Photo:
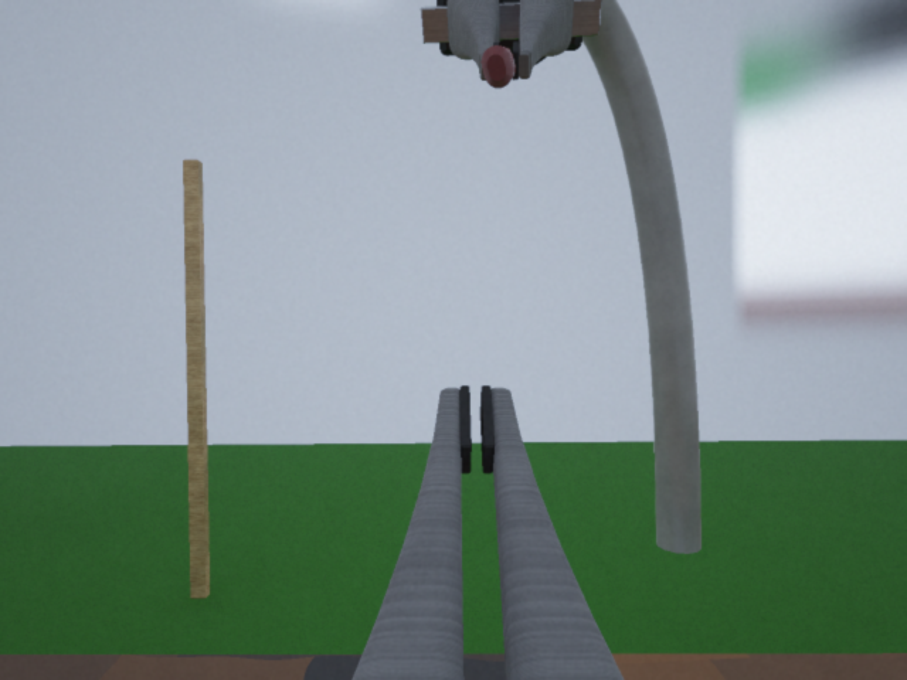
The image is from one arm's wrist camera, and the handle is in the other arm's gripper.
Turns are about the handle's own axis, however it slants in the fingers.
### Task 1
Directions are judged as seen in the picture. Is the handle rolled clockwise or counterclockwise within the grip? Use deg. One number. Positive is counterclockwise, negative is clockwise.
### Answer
16.5

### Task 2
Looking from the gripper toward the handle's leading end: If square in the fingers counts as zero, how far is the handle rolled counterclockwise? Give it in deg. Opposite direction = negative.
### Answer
-16.5

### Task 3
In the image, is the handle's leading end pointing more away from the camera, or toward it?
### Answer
Toward
